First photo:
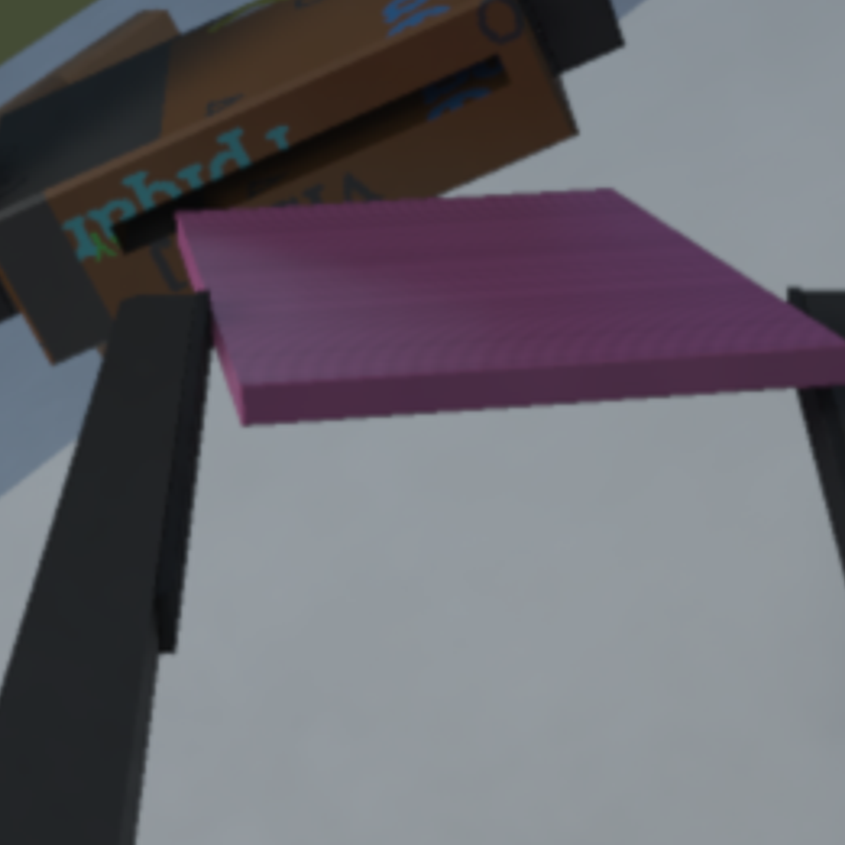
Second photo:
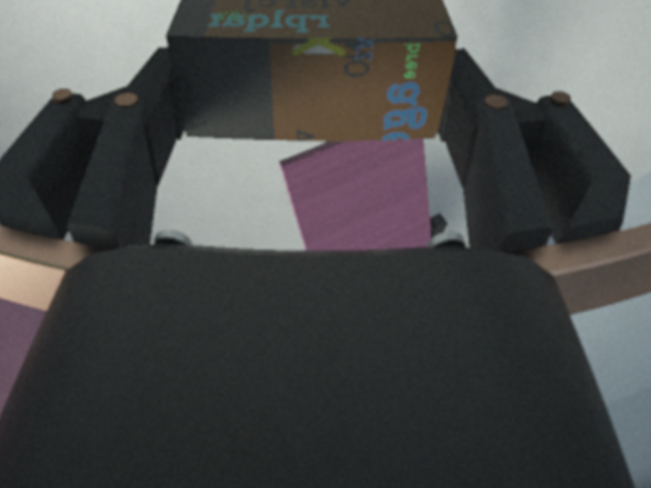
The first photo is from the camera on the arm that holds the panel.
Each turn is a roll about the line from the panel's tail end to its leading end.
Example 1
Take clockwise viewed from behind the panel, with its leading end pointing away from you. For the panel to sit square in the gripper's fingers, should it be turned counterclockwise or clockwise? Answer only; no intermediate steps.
Clockwise
